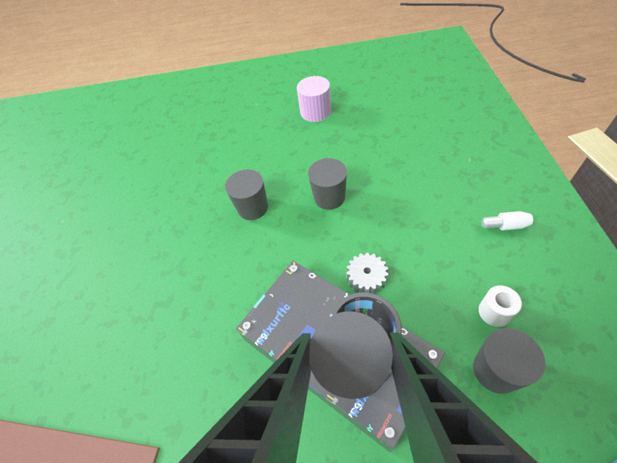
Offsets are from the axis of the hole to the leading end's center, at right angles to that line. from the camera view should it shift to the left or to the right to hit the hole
to the right
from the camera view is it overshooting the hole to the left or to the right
to the left
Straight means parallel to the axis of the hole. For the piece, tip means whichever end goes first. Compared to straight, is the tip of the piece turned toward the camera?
No
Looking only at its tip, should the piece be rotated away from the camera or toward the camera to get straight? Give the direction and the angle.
Toward the camera, 6.8°
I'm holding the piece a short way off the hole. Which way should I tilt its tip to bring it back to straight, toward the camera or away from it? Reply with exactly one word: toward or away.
toward
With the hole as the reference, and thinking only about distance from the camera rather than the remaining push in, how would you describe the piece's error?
Closer to the camera than the target
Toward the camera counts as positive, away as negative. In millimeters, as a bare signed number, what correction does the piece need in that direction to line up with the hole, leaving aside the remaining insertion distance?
-21
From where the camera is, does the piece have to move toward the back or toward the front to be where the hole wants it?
back
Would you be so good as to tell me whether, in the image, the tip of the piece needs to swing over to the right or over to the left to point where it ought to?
It needs to swing 4.3° over to the left.
